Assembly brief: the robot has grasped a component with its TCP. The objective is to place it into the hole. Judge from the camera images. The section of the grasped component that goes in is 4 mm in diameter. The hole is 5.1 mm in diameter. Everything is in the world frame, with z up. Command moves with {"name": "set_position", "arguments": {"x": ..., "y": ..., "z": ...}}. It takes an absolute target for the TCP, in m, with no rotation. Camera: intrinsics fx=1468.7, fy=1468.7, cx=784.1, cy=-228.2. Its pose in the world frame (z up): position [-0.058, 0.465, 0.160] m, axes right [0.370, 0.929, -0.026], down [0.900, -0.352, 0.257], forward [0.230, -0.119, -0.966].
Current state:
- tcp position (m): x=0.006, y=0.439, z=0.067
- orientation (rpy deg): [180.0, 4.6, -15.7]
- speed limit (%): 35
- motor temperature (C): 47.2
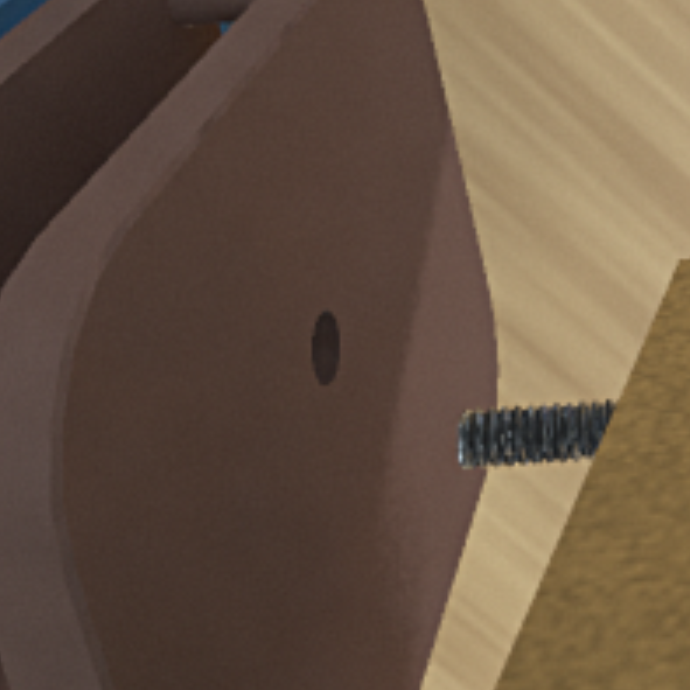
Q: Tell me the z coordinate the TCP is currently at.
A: 0.067
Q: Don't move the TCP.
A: {"name": "set_position", "arguments": {"x": 0.006, "y": 0.439, "z": 0.067}}
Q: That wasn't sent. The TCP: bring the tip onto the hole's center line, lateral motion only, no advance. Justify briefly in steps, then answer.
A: Now at x=0.006, y=0.439, z=0.067
Move by x=-0.007, y=0.002, z=-0.002
x: 0.006 - 0.007 = -0.001
y: 0.439 + 0.002 = 0.441
z: 0.067 - 0.002 = 0.065
So: {"name": "set_position", "arguments": {"x": -0.001, "y": 0.441, "z": 0.065}}
